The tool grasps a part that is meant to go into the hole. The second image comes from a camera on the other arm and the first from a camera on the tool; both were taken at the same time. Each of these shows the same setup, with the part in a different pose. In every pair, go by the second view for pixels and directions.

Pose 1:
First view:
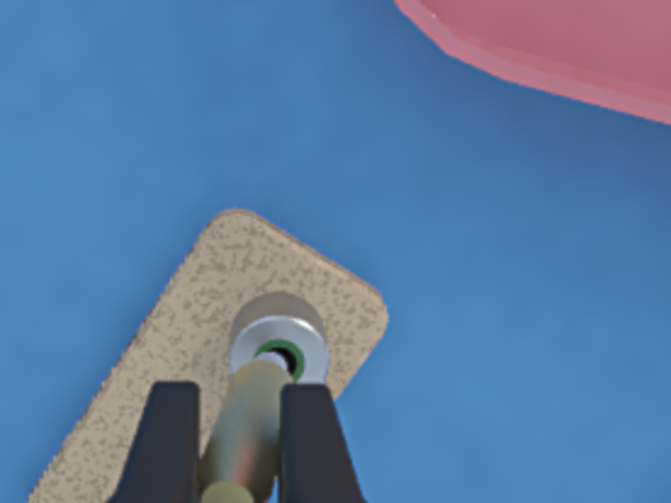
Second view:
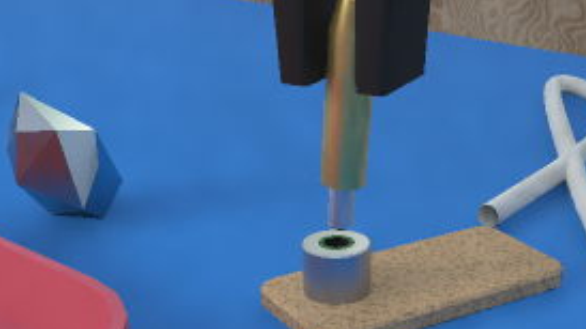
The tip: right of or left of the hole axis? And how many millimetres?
right, 0.8 mm
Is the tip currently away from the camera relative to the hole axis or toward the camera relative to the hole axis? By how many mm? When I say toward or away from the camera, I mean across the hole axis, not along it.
toward, 1.9 mm
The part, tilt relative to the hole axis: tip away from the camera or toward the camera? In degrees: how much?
away, 6 degrees
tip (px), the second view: (339, 226)
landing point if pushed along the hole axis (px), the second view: (340, 245)
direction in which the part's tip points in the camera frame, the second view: [-0.09, 0.79, 0.60]

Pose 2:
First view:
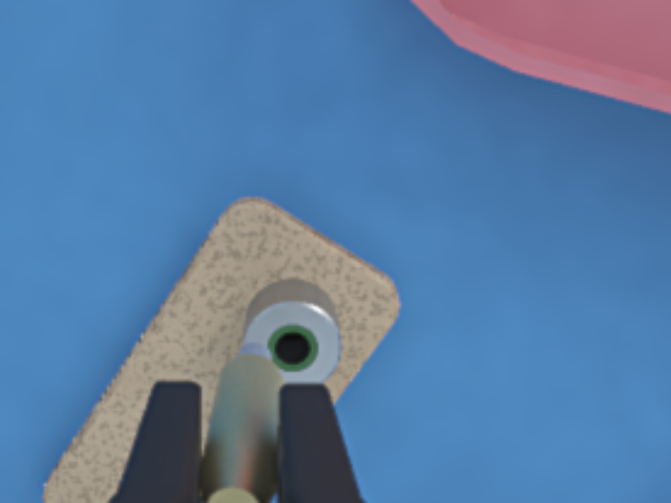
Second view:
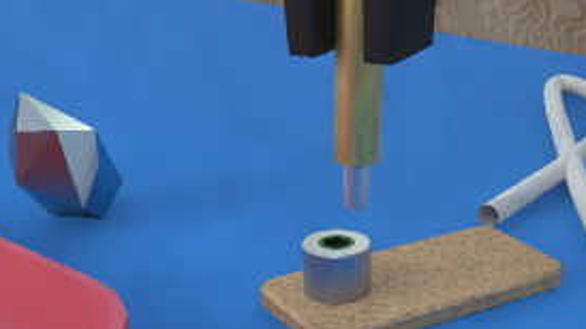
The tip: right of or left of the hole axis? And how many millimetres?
right, 4.3 mm
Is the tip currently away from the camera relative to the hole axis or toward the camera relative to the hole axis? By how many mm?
toward, 4.9 mm
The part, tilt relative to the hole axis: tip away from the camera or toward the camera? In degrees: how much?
away, 1 degree
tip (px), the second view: (355, 207)
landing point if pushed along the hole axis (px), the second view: (355, 250)
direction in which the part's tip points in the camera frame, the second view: [-0.04, 0.84, 0.55]

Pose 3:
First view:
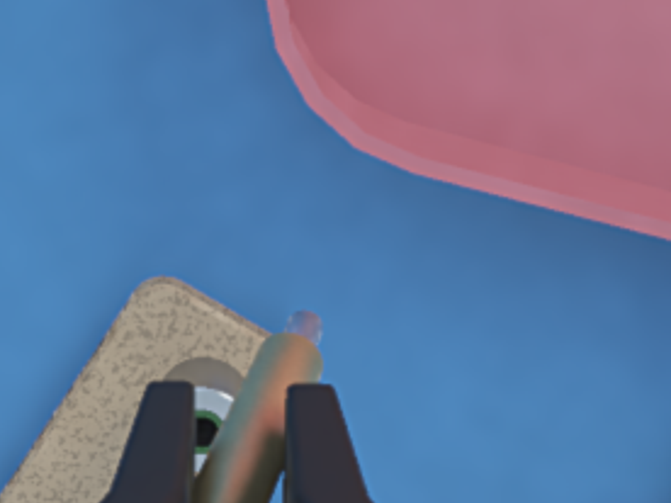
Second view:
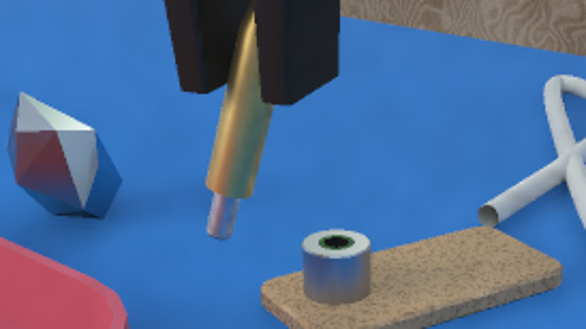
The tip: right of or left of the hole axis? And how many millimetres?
left, 25.9 mm
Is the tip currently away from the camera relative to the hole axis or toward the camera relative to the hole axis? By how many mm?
toward, 11.3 mm
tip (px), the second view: (218, 236)
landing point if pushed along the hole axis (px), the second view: (220, 267)
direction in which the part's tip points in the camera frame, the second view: [-0.29, 0.82, 0.50]

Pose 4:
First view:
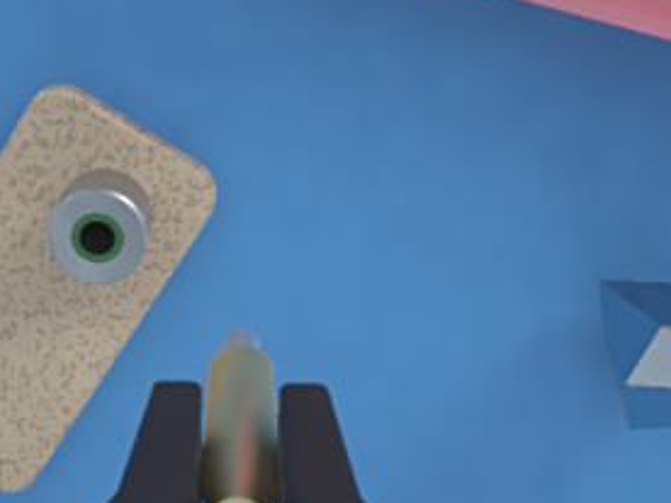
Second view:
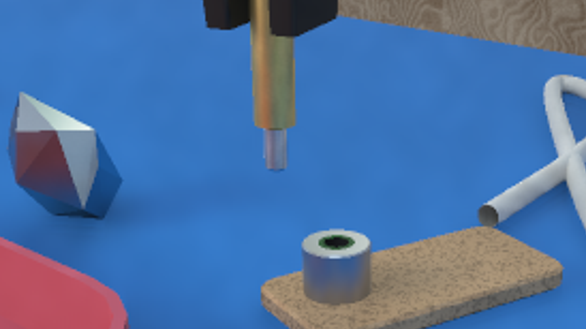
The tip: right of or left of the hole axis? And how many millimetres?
left, 13.4 mm
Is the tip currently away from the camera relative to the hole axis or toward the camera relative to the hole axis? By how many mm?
away, 23.1 mm
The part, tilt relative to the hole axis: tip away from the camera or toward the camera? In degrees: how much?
toward, 2 degrees
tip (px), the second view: (276, 169)
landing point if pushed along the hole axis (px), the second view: (278, 207)
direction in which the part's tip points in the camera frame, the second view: [-0.03, 0.86, 0.50]

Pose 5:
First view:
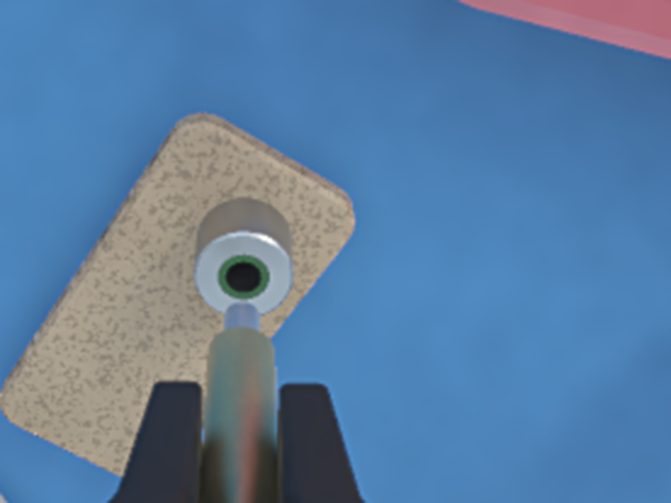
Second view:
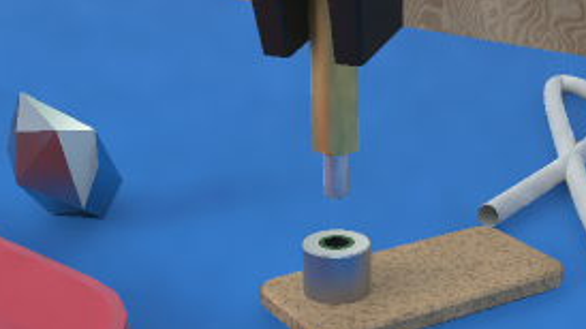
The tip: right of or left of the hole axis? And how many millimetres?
right, 0.1 mm
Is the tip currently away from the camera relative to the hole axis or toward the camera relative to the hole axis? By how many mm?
toward, 0.1 mm
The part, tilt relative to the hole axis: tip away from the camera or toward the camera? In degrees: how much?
0 degrees
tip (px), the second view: (336, 196)
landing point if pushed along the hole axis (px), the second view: (337, 242)
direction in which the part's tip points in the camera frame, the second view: [-0.01, 0.85, 0.53]

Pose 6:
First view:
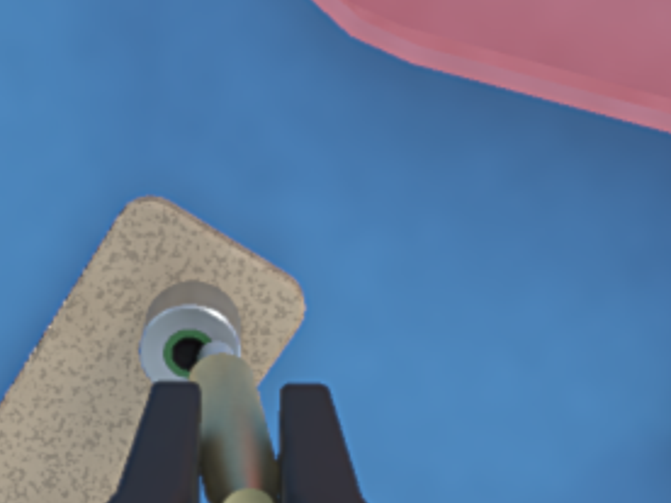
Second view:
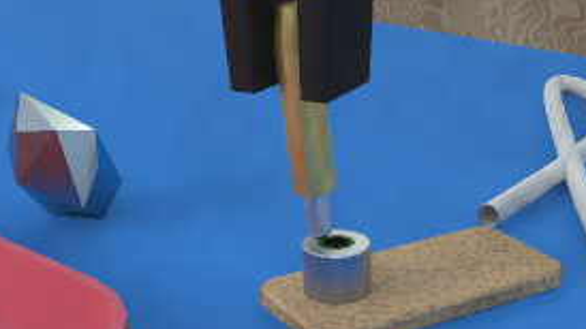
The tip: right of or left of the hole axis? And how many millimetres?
left, 3.6 mm
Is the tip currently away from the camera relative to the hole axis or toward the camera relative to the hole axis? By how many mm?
away, 1.8 mm
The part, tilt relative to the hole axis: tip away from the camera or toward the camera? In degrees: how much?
toward, 3 degrees
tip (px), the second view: (320, 236)
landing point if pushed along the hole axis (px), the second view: (320, 239)
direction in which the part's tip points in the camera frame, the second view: [0.08, 0.87, 0.49]
